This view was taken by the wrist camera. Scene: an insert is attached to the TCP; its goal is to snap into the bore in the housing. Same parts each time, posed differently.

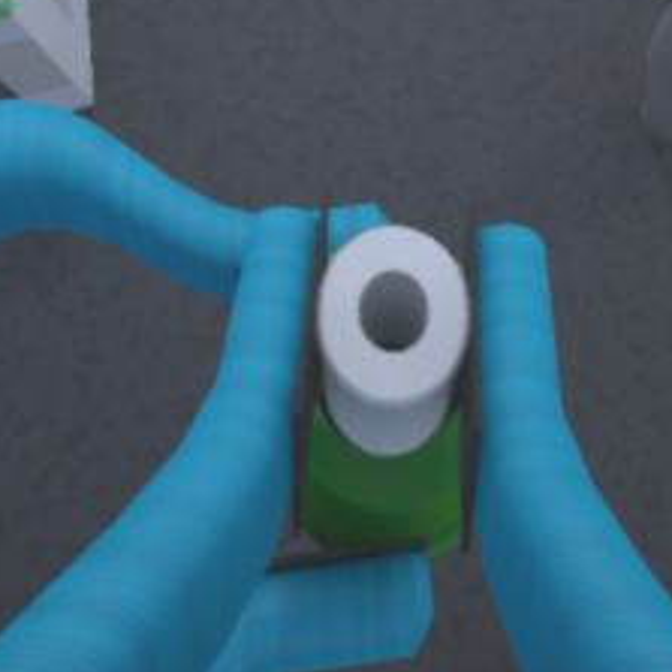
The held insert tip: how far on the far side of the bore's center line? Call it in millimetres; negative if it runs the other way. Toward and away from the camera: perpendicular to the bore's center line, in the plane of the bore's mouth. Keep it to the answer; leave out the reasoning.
-2.1
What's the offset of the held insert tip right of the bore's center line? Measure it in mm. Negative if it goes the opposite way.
-0.1
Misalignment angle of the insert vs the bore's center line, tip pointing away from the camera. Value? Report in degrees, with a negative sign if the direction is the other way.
+6
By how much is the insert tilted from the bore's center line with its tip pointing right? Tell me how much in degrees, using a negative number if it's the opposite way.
0

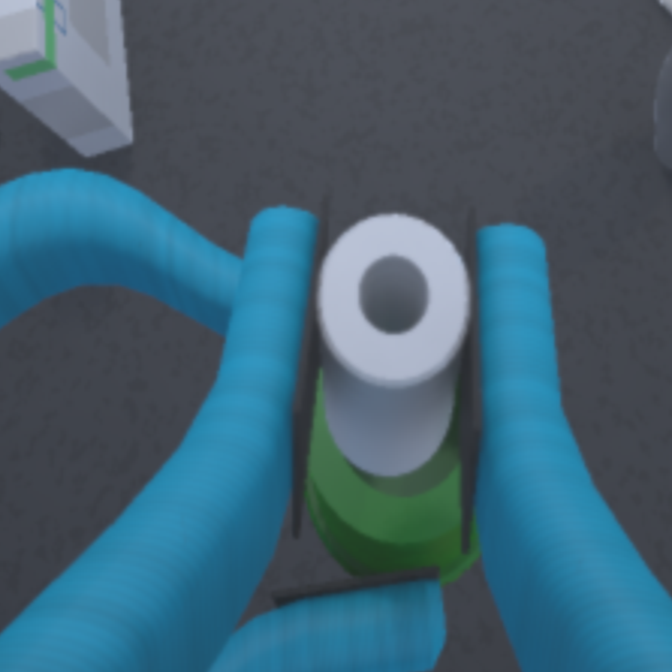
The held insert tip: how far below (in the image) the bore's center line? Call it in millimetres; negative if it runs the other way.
+5.4
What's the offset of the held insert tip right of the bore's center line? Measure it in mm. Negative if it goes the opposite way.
-1.5
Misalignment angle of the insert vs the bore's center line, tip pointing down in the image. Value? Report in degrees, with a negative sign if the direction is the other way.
0
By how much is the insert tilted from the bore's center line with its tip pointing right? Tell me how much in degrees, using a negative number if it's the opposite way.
-2

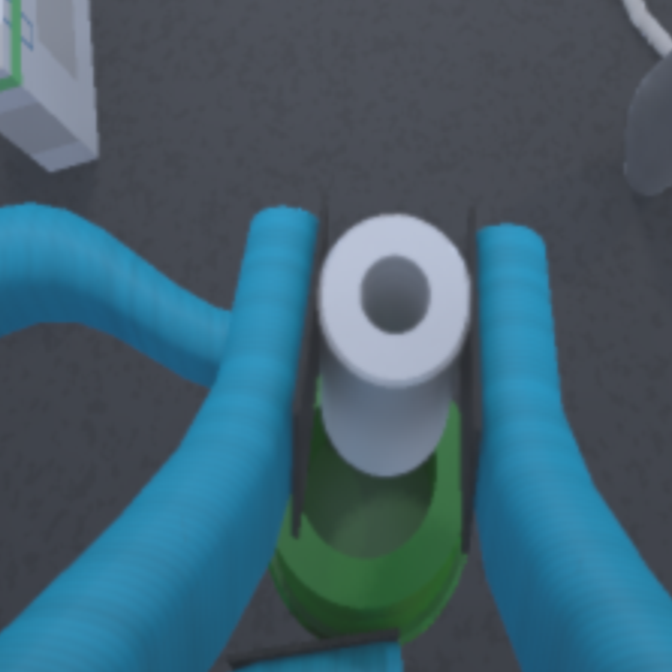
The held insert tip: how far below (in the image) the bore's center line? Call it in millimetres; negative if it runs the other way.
-0.2
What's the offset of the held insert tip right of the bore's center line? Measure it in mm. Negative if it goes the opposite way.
+2.2
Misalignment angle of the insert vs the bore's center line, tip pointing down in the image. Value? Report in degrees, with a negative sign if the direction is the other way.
0
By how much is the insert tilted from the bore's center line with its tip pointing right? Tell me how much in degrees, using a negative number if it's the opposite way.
-1

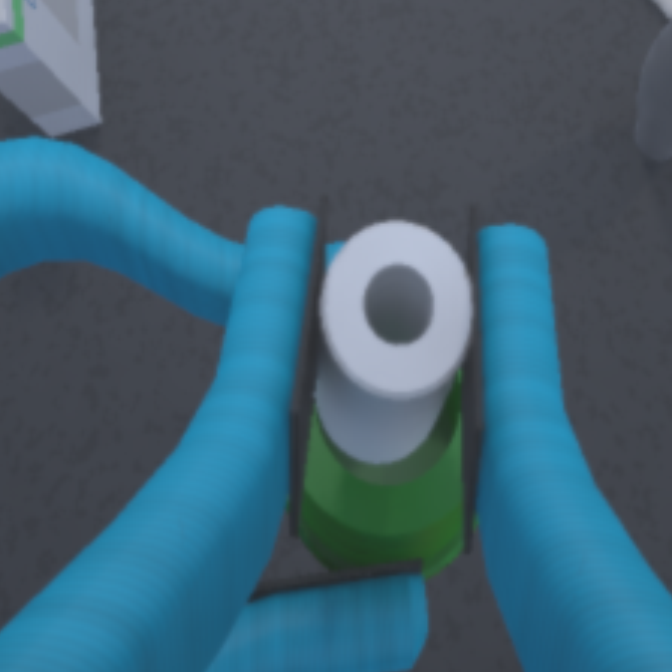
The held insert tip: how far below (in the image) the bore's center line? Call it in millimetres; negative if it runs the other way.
+3.0
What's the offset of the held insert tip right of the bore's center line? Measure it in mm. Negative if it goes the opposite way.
-1.4
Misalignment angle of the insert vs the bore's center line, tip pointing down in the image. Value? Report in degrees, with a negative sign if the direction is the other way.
-4
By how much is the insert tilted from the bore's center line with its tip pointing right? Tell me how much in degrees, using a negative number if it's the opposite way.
-3

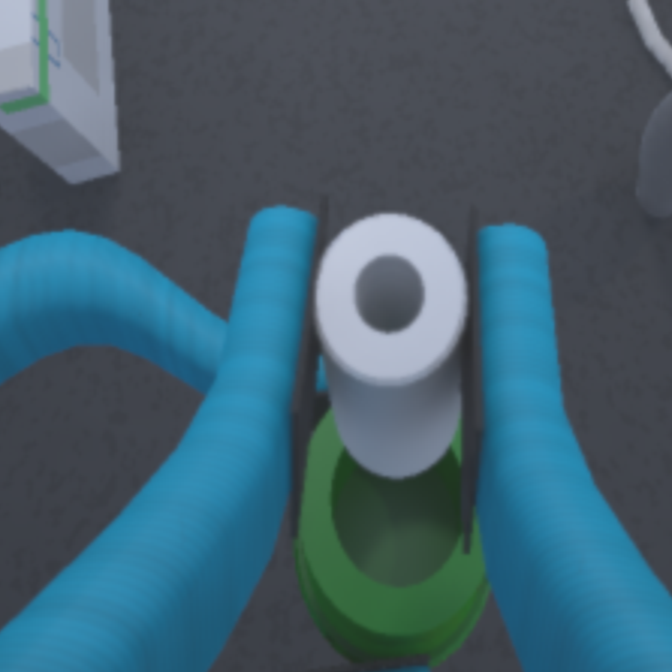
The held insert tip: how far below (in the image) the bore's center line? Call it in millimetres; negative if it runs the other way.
-1.3
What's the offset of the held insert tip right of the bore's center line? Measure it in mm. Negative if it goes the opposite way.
-1.1
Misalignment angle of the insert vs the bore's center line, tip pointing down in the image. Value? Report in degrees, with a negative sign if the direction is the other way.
0
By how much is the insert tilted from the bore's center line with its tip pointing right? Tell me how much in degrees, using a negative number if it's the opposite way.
+3

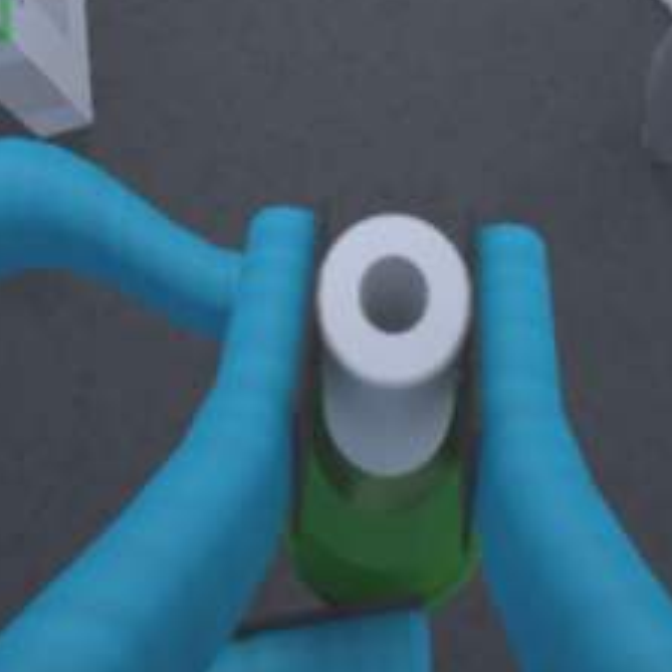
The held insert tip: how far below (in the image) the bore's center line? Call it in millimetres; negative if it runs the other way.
0.0
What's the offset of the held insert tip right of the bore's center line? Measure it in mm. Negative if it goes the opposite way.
0.0
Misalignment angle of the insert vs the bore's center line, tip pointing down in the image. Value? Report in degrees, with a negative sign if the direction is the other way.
0
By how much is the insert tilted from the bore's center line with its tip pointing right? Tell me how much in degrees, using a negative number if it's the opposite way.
0

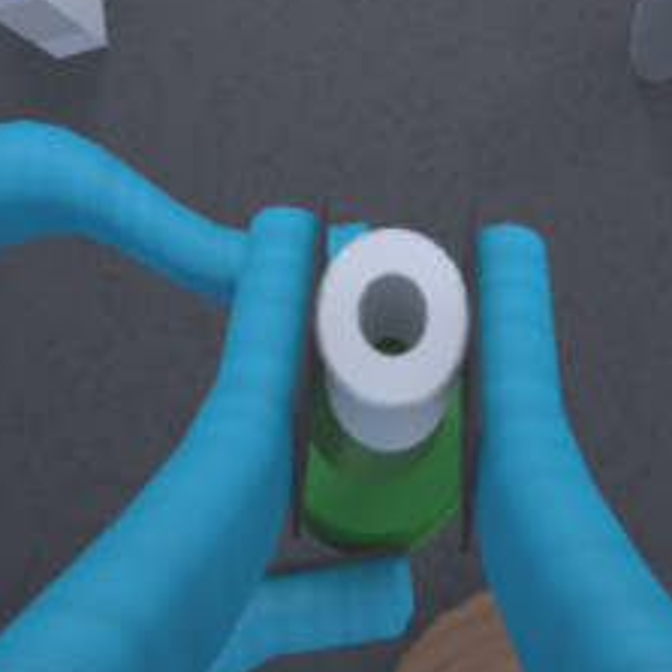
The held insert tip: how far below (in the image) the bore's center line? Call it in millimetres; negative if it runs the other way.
+0.3
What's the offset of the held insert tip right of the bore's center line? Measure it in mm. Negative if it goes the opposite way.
+1.8
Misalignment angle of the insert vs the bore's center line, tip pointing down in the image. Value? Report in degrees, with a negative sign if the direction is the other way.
0
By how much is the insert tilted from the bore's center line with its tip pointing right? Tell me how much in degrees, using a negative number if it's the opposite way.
0

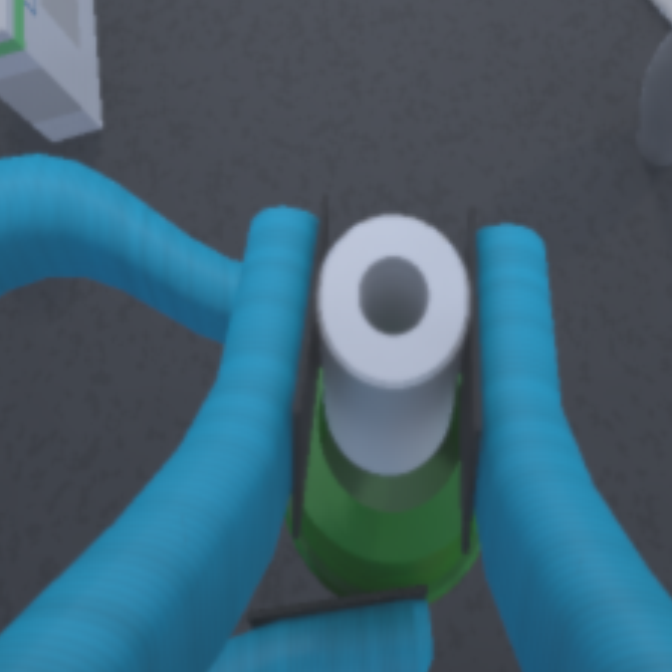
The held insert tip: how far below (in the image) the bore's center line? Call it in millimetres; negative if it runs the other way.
+1.9
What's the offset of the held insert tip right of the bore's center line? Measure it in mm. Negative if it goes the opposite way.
-0.7
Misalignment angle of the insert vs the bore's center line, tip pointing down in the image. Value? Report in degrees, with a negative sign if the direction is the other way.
0
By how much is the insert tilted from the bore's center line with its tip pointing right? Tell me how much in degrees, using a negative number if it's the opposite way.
0
